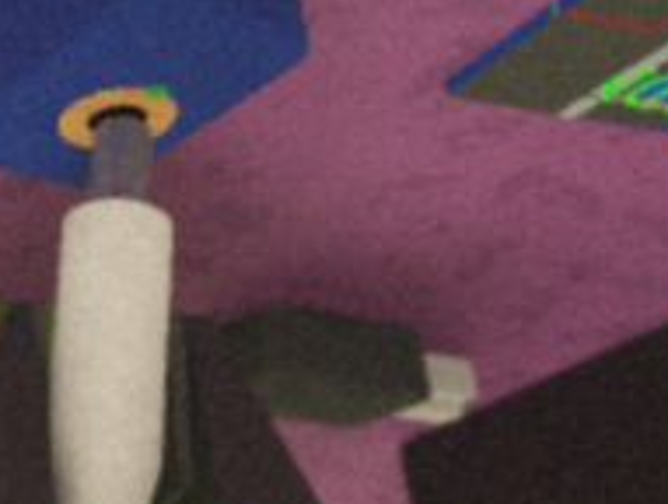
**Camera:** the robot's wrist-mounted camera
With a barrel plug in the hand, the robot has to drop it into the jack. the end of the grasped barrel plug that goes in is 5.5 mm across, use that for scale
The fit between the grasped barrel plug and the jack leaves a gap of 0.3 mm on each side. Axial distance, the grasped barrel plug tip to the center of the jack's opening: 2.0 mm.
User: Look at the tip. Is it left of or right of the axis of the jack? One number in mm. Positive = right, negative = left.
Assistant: 1
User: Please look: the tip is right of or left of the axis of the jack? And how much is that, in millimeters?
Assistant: Right, 1 mm
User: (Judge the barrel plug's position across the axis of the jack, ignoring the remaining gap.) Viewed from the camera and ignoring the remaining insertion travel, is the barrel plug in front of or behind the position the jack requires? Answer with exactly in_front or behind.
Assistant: in_front
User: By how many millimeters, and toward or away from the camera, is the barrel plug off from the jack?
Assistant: 2 mm toward the camera.
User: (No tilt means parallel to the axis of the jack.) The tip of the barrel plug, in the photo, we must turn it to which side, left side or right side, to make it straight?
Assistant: left
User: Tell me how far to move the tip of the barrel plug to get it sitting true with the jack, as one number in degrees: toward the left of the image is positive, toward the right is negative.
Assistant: 9°
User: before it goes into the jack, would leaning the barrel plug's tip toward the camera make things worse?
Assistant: no
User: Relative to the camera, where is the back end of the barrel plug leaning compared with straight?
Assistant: Toward the camera
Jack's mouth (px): [117, 119]
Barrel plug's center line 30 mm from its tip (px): [104, 418]
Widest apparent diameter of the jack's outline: 63 px
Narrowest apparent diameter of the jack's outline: 30 px
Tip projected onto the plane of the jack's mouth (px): [121, 109]
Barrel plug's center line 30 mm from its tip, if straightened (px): [159, 427]
